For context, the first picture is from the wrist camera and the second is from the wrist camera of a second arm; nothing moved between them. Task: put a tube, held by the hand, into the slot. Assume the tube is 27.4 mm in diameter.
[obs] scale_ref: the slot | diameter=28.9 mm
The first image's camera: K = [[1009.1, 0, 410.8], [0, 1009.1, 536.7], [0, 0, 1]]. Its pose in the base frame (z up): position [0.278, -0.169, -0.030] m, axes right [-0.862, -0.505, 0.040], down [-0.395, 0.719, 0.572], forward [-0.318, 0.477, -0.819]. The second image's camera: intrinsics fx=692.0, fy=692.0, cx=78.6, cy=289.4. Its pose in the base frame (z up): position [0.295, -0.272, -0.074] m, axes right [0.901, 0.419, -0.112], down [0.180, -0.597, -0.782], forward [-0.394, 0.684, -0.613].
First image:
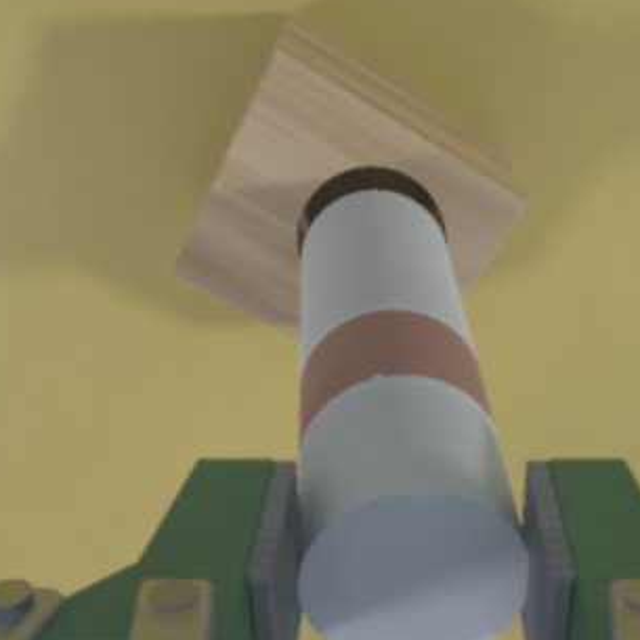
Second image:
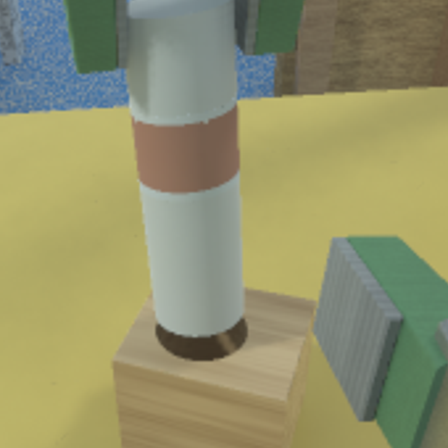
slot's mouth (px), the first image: (372, 243)
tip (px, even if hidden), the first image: (374, 260)
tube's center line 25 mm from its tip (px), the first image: (382, 321)
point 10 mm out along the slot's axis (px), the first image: (372, 261)
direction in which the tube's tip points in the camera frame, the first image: [-0.08, -0.62, 0.78]
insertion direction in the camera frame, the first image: [-0.04, -0.57, 0.82]
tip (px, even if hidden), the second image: (199, 311)
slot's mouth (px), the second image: (201, 329)
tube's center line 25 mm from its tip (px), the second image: (193, 243)
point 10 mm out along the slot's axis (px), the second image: (201, 305)
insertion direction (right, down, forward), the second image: [0.11, 0.78, 0.61]
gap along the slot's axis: 6.6 mm
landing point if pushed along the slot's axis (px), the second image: (199, 327)
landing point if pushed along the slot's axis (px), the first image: (374, 248)
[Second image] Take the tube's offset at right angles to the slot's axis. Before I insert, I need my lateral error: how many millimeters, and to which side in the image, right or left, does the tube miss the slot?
0.6 mm, left
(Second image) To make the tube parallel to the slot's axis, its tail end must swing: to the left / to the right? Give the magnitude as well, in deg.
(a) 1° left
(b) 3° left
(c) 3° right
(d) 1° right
c
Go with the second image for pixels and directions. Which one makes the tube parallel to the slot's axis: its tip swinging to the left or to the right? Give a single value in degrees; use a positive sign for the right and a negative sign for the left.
-3
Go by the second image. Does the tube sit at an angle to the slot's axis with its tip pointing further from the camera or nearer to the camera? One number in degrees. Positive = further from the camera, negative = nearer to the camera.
-3
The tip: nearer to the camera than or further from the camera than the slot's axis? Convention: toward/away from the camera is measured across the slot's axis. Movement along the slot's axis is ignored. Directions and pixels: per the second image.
further
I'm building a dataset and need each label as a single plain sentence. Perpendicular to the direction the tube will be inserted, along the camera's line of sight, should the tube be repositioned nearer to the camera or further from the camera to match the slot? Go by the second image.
It should be repositioned nearer to the camera.
